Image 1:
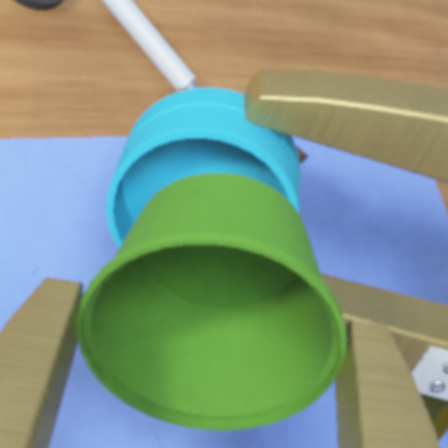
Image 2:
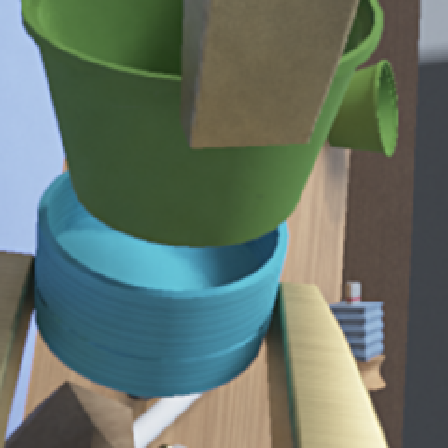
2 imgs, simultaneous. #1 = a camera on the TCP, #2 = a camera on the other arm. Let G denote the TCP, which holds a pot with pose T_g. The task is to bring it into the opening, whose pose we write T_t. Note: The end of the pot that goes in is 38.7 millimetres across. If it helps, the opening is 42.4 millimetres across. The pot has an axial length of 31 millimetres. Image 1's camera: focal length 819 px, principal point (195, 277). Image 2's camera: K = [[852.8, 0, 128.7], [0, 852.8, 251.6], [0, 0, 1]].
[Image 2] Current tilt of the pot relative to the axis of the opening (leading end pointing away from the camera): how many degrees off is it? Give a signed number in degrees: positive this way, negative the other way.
2.3
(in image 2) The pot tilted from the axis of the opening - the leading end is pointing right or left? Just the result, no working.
right
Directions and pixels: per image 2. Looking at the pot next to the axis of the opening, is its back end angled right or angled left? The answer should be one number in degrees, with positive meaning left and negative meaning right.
3.6
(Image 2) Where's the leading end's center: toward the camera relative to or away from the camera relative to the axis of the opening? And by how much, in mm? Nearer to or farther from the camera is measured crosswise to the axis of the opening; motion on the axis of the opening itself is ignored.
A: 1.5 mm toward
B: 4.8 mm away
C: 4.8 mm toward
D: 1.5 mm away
C
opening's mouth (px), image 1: (201, 218)
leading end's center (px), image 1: (220, 245)
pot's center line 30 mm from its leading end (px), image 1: (210, 340)
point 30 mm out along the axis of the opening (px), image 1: (186, 297)
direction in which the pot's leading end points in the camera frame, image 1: [0.09, -0.65, 0.75]
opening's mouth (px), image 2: (163, 216)
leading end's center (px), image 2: (185, 177)
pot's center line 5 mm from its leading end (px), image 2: (187, 152)
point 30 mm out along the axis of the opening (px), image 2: (185, 63)
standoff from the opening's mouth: 11.7 mm
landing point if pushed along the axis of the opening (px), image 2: (177, 233)
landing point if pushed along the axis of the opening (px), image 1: (224, 216)
